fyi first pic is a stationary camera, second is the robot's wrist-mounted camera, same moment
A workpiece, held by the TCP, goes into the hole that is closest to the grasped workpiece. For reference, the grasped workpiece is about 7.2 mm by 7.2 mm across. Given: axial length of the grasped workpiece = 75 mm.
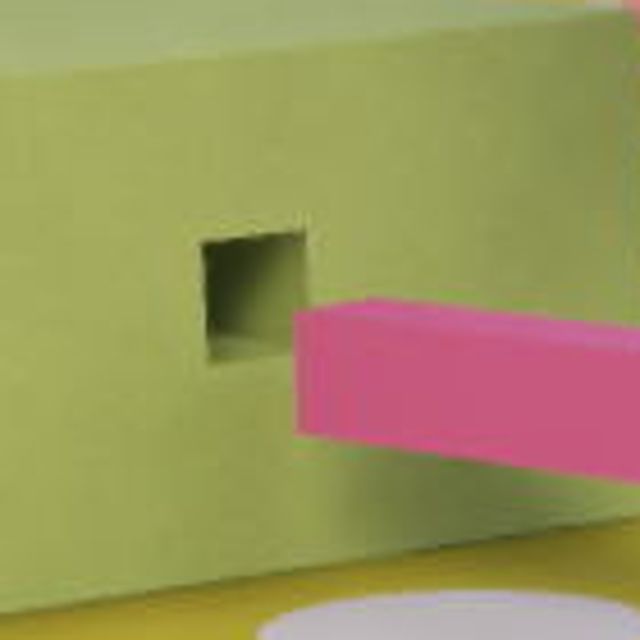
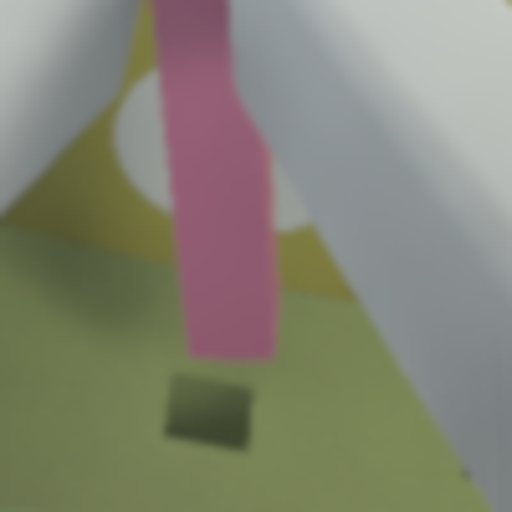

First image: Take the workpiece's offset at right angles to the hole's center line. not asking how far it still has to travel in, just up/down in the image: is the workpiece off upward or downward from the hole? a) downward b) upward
a
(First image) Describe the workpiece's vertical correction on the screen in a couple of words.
Move it up
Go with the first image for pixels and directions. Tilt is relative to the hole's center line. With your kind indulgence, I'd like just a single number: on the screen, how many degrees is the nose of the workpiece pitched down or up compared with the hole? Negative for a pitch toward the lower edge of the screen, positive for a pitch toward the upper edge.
-3°
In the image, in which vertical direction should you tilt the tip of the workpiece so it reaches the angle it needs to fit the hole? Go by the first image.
Up
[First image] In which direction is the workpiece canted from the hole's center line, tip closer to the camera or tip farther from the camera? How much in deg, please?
16 degrees closer
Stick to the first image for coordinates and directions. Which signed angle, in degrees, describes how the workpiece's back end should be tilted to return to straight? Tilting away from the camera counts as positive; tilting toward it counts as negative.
-16°
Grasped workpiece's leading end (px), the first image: [335, 364]
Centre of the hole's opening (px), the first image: [257, 296]
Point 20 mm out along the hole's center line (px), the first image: [447, 331]
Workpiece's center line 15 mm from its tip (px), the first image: [538, 391]
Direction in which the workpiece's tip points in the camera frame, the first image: [-0.67, 0.01, 0.74]
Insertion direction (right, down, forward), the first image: [-0.44, 0.02, 0.90]
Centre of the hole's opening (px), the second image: [209, 411]
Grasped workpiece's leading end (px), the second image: [234, 329]
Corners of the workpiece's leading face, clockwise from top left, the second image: [197, 297], [279, 300], [274, 361], [188, 358]
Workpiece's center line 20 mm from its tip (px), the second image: [220, 162]
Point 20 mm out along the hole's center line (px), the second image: [262, 272]
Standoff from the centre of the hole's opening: 8.4 mm
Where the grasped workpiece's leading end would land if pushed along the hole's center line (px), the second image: [213, 385]
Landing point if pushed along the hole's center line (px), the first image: [257, 349]
